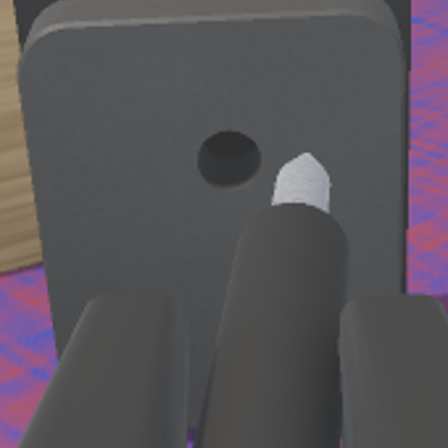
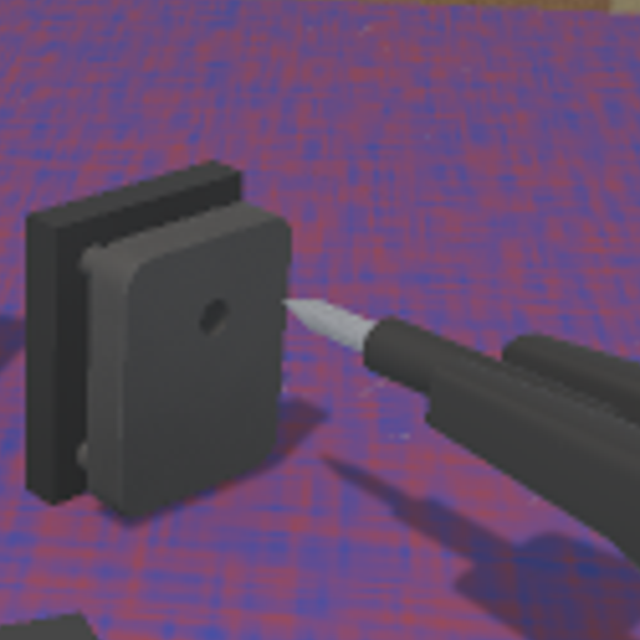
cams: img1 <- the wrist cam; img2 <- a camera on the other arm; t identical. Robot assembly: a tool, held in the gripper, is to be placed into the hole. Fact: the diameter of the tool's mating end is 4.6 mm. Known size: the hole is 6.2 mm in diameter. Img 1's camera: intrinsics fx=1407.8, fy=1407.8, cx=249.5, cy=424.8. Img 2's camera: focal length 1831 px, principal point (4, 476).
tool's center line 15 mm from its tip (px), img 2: (352, 330)
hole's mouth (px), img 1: (229, 161)
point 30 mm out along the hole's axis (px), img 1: (224, 316)
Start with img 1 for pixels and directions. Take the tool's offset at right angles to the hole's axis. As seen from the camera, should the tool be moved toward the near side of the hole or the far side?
far
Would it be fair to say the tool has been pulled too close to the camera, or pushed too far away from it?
pulled
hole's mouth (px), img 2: (215, 318)
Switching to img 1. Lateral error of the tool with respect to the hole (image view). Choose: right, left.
Right
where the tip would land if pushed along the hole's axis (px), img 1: (304, 122)
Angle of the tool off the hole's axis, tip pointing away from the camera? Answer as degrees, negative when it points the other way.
3
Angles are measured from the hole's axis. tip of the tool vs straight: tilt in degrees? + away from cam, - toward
+3°
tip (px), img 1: (306, 156)
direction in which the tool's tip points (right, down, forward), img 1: [0.08, -0.51, 0.85]
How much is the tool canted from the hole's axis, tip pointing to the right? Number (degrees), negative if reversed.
5
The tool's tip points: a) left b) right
b
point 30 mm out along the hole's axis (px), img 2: (358, 385)
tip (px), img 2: (285, 301)
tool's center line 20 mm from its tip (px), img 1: (294, 246)
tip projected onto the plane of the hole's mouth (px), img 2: (249, 285)
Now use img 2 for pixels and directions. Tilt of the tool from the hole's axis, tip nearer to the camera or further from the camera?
further
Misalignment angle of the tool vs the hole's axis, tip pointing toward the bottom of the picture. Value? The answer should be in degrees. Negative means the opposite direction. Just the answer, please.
0
